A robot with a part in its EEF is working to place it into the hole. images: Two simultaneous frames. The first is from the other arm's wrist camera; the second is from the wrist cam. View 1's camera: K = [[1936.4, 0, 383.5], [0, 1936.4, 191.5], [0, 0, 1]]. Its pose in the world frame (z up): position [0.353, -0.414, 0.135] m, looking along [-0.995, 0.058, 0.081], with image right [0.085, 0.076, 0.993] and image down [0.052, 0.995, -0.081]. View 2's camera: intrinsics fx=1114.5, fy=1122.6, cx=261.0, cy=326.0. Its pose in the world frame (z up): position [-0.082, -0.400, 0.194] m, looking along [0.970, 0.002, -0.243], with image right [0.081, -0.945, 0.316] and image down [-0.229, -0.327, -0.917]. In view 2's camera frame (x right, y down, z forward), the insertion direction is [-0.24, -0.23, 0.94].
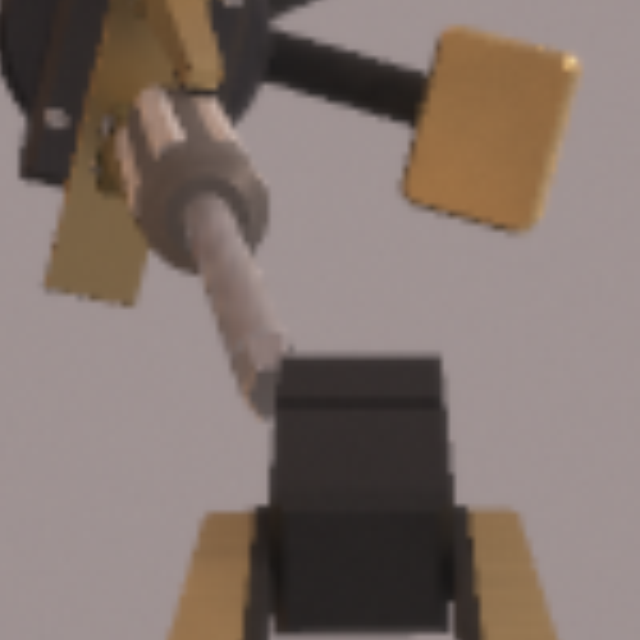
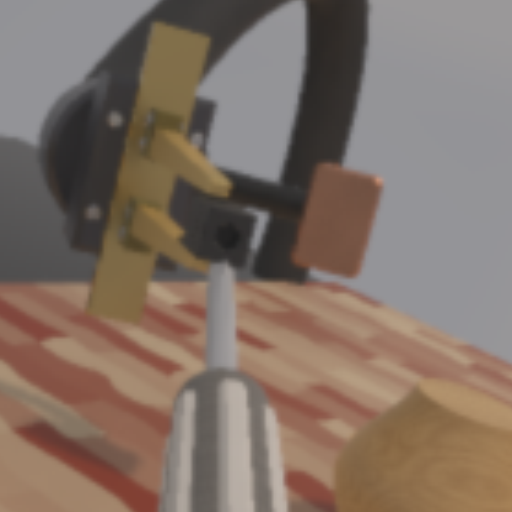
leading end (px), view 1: (275, 392)
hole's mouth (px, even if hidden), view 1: (360, 420)
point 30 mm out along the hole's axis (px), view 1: (359, 279)
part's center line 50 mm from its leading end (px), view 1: (225, 266)
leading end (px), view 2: (220, 273)
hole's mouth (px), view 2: (227, 237)
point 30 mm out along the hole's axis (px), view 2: (256, 259)
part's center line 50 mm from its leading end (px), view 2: (221, 349)
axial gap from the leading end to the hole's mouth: 9 mm
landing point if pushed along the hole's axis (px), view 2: (213, 266)
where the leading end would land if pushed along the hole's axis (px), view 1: (271, 439)
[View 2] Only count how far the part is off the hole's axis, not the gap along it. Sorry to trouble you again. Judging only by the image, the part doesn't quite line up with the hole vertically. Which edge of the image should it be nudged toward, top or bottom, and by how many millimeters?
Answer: Top, 7 mm
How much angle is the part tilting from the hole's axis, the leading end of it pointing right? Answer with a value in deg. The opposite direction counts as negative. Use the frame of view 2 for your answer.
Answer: +12
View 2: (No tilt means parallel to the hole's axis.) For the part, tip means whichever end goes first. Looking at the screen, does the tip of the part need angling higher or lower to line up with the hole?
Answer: Lower
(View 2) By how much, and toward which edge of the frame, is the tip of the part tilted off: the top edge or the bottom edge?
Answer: 6° toward the top edge
